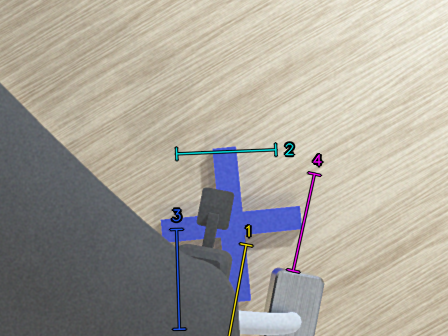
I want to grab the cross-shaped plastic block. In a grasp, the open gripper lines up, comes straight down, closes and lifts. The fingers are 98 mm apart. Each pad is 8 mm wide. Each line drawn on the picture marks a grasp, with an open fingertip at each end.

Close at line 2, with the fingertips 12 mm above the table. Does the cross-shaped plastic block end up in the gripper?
Yes.
